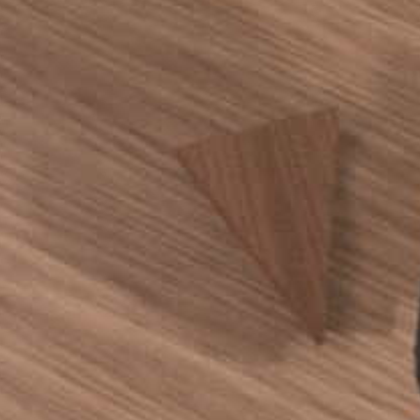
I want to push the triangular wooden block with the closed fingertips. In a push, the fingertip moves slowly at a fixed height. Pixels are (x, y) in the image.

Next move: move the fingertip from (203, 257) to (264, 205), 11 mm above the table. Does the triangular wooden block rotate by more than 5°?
No.
